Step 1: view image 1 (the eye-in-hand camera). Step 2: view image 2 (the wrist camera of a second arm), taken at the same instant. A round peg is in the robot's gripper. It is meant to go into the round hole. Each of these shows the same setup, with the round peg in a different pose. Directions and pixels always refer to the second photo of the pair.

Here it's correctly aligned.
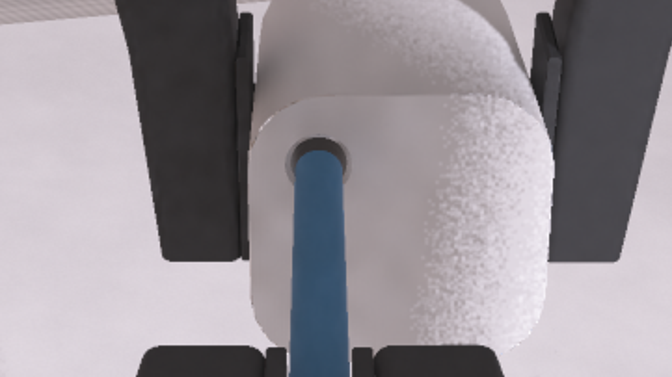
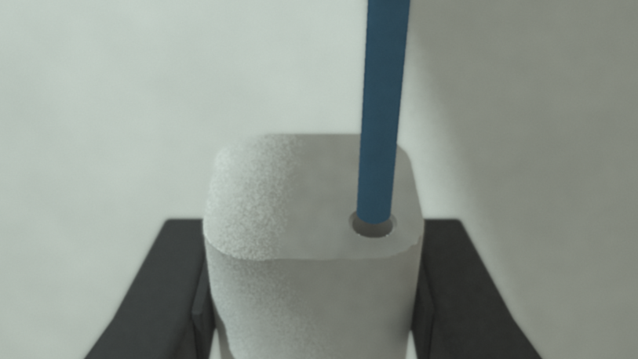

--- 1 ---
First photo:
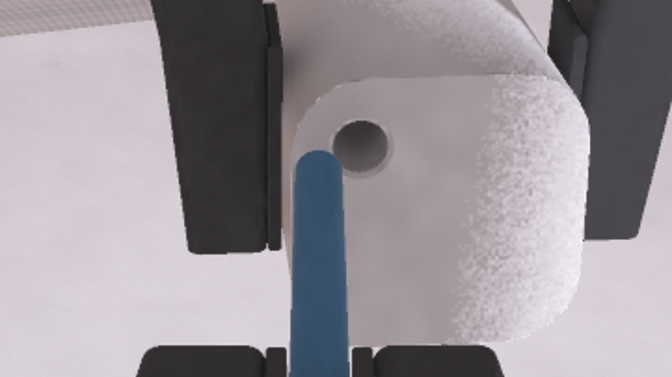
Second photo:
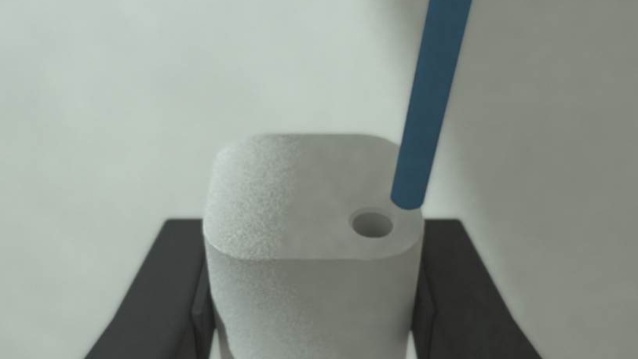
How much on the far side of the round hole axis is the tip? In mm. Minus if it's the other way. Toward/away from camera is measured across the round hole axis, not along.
1.5
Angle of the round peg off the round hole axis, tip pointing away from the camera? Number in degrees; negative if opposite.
-1.5
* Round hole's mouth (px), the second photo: (372, 222)

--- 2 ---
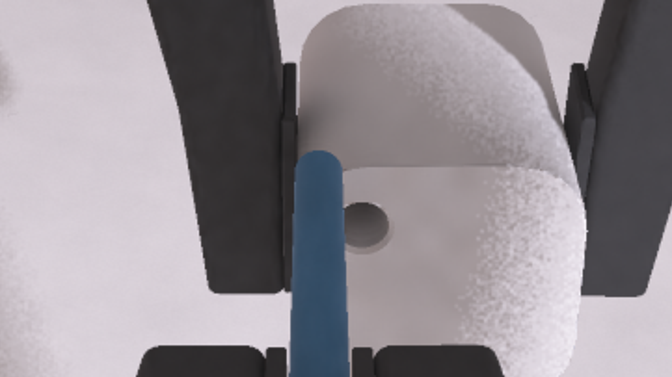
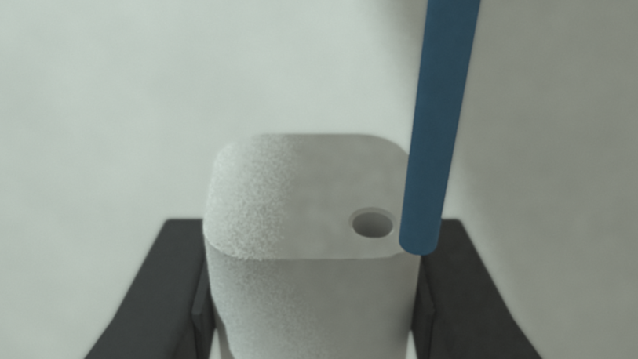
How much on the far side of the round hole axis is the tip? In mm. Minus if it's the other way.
-8.0
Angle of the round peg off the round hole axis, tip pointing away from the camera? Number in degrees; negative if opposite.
6.0
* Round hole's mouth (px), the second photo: (372, 222)

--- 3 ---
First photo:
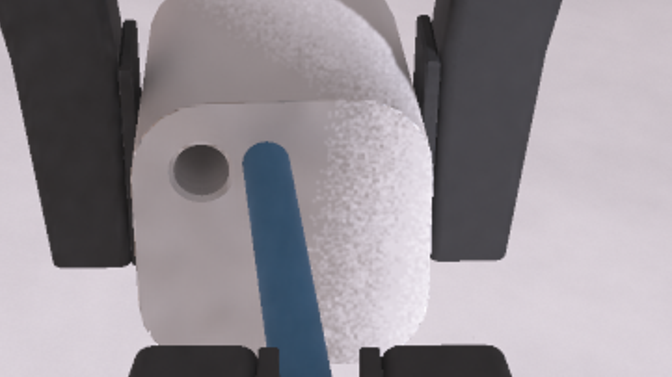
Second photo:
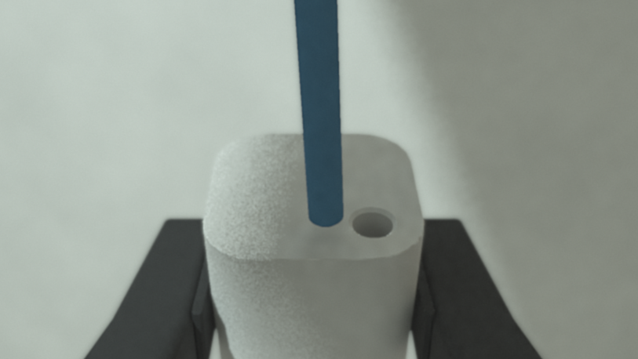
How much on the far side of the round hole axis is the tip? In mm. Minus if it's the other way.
-2.5
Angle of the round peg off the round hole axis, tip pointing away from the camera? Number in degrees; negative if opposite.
-0.5
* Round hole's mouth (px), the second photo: (372, 222)

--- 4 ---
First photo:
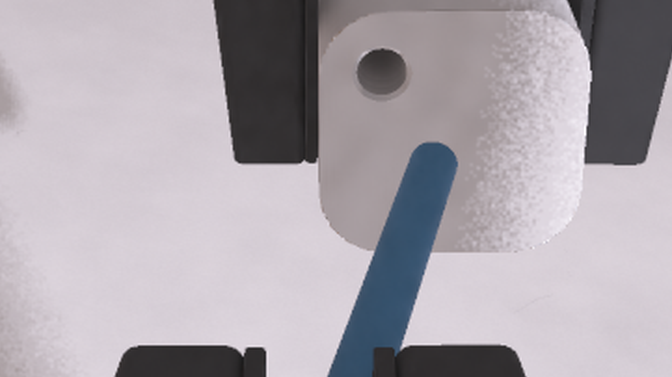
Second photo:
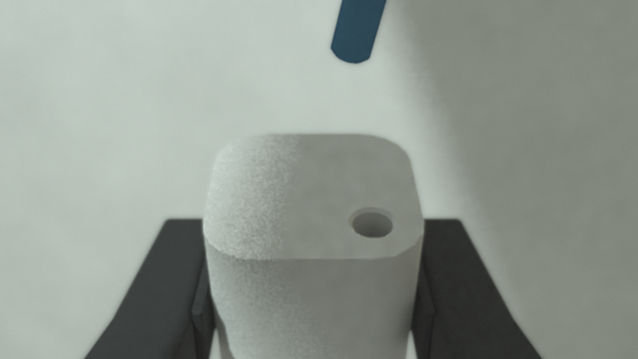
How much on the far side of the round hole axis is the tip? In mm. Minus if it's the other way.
-1.6
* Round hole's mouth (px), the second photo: (372, 222)
